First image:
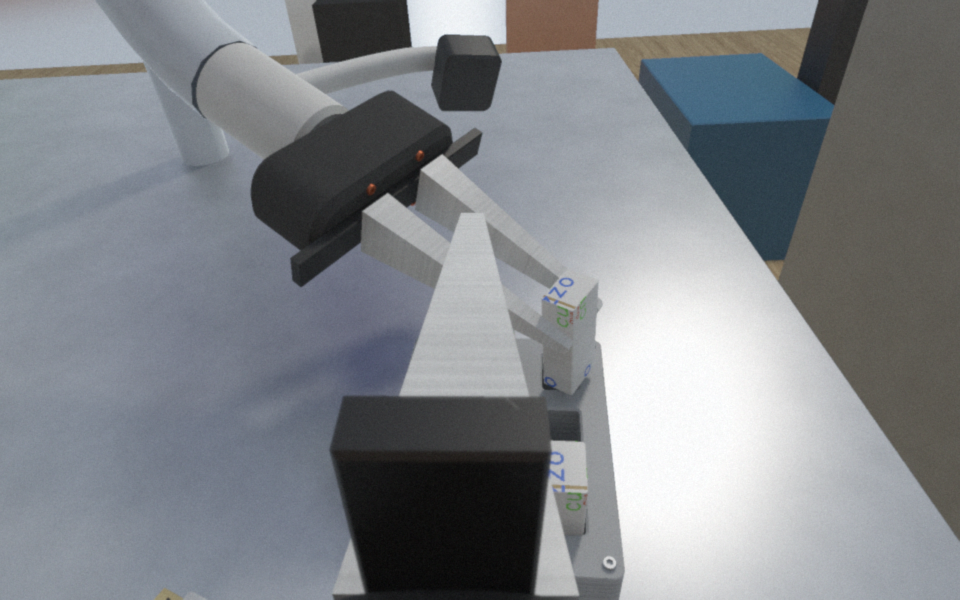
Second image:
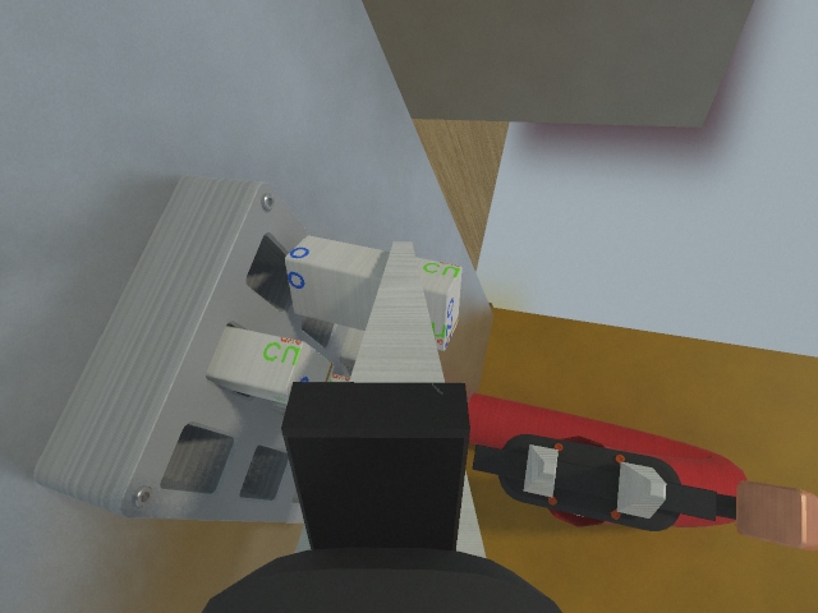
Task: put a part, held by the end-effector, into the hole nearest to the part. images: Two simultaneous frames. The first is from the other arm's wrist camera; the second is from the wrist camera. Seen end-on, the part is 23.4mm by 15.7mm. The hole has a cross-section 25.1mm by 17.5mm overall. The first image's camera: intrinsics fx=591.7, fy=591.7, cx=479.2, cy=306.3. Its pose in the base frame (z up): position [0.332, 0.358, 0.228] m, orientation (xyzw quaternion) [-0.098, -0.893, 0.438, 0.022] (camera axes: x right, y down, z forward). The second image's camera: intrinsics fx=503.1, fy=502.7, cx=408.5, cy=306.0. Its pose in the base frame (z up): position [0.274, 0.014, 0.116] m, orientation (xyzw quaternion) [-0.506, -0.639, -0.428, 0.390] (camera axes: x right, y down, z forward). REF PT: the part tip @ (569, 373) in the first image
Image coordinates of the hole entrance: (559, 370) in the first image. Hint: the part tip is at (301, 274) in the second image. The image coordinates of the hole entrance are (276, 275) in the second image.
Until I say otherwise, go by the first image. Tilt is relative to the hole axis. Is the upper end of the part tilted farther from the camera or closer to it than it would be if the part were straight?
closer

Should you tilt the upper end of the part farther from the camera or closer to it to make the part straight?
farther

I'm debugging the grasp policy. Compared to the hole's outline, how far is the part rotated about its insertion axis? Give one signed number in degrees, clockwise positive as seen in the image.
31°

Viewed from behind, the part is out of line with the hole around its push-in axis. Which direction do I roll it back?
Counterclockwise

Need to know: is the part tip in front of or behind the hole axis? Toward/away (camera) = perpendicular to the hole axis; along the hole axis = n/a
In front
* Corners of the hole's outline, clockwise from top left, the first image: (542, 353), (576, 354), (578, 389), (542, 388)
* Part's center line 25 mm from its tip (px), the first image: (569, 337)
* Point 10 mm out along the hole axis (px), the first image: (560, 355)
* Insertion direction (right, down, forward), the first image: [0.05, 0.79, 0.62]
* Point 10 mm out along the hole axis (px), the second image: (302, 279)
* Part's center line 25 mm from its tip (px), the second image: (368, 290)
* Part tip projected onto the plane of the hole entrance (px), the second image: (289, 273)
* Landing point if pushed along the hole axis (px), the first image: (568, 380)
